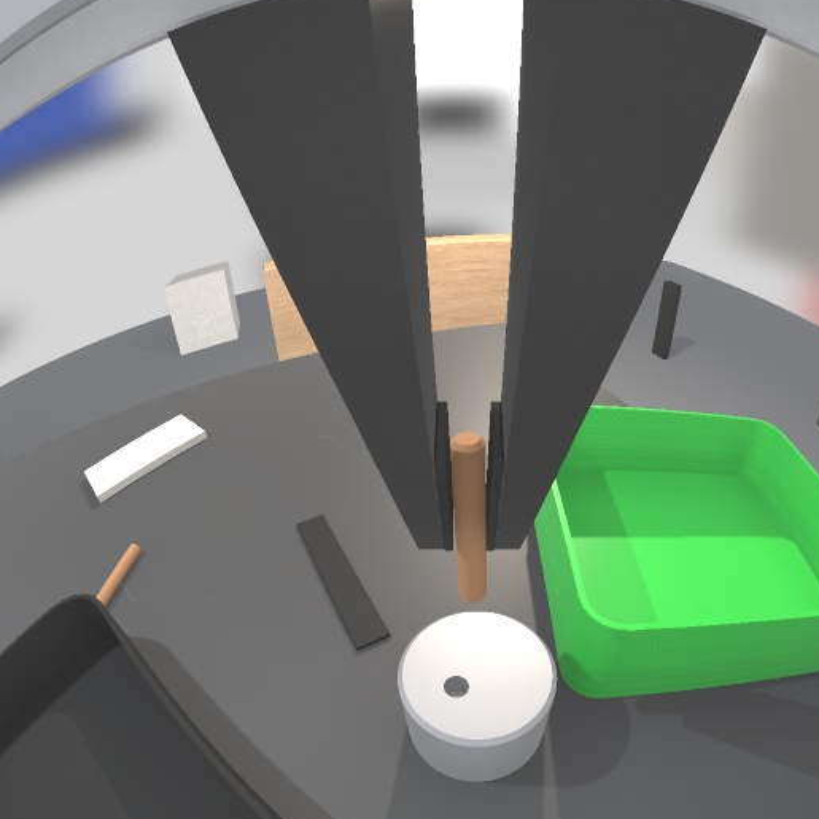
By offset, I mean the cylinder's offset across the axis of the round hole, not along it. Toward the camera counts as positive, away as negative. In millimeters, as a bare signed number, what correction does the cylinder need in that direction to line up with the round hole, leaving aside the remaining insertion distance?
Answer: 12
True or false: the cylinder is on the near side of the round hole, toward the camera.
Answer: False
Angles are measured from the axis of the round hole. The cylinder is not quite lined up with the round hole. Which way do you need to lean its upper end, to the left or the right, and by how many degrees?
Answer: To the right, 2°
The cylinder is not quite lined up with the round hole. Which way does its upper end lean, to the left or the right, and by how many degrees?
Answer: To the left, 2°
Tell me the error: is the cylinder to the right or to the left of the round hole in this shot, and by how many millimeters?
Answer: To the right, 5 millimeters
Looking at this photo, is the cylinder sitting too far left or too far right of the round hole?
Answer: It's sitting too far right.
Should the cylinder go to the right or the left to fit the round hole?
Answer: It should go to the left.
